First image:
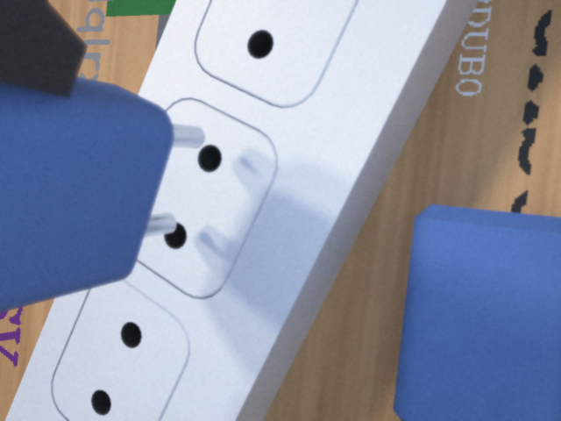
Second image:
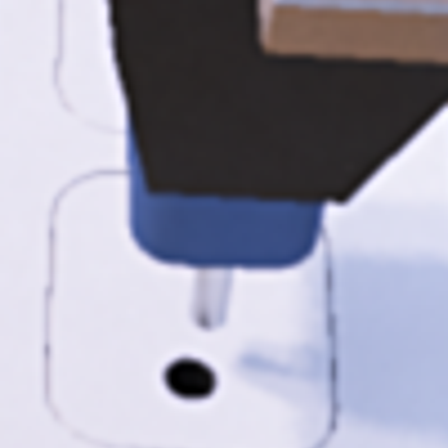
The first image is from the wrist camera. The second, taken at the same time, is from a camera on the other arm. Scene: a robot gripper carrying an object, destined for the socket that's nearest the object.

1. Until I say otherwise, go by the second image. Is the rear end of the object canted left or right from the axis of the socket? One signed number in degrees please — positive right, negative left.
-0.9

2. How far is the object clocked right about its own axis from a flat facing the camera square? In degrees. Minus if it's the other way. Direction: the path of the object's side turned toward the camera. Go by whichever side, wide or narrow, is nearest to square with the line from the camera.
9.0

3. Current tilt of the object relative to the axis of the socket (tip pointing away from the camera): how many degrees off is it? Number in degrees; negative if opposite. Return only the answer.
6.6

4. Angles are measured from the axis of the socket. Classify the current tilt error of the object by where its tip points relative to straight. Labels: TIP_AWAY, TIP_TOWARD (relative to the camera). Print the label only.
TIP_AWAY

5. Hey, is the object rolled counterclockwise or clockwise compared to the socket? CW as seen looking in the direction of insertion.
Counterclockwise

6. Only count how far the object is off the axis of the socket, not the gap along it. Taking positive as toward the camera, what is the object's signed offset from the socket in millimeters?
-4 mm
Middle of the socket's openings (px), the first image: (192, 197)
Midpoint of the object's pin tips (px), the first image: (183, 181)
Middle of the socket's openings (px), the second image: (189, 310)
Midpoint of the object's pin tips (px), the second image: (204, 242)
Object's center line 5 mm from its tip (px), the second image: (208, 217)
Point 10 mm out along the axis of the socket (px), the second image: (199, 254)
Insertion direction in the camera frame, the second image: [0.01, 0.72, 0.69]
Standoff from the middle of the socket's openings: 7 mm
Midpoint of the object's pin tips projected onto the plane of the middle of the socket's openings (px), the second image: (197, 283)
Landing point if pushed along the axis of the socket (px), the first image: (202, 183)

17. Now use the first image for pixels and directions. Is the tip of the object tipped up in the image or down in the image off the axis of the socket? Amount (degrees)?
5.2° up

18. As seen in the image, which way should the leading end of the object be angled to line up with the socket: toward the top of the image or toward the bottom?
bottom
